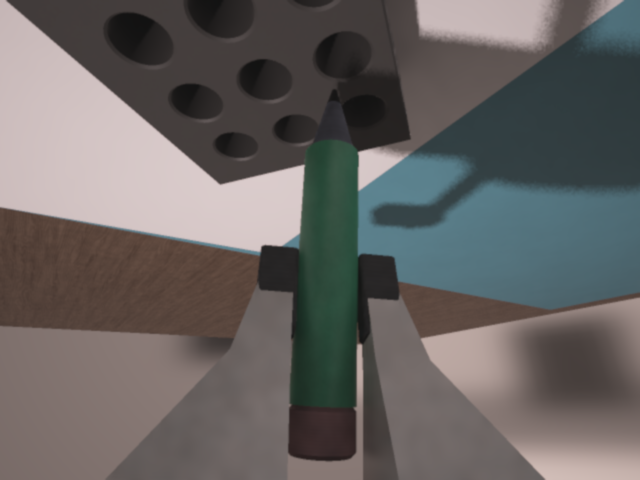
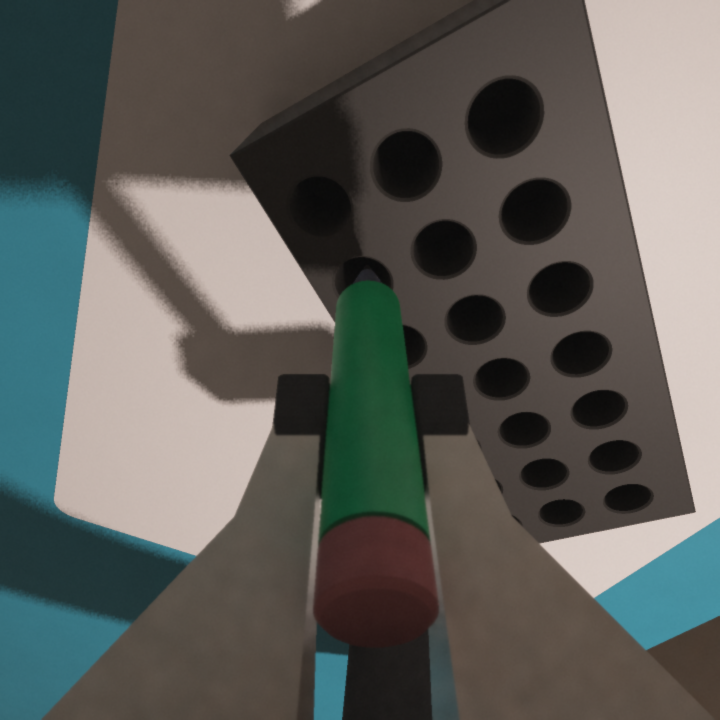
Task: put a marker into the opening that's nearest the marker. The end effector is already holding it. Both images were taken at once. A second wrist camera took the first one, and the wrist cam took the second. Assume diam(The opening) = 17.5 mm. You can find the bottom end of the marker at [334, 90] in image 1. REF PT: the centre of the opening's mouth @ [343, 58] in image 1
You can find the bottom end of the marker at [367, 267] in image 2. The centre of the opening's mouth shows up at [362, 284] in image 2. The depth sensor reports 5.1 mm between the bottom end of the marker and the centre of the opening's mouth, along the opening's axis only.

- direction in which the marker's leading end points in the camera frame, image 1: [0.04, -0.93, 0.36]
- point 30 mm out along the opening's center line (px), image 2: [353, 340]
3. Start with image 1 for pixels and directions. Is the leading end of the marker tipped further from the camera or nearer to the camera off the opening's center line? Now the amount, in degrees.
1.1 deg nearer
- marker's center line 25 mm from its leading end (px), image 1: [331, 157]
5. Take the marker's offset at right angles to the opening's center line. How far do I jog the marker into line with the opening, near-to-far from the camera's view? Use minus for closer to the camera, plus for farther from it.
-8 mm
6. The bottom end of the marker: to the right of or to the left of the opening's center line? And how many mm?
4 mm left
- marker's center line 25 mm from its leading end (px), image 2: [368, 310]
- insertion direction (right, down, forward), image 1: [-0.04, -0.92, 0.39]
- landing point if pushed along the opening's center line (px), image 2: [368, 259]
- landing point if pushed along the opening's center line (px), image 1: [333, 78]
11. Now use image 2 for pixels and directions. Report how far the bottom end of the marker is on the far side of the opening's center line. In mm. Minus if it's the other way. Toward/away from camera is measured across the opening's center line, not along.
-8
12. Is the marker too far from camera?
No
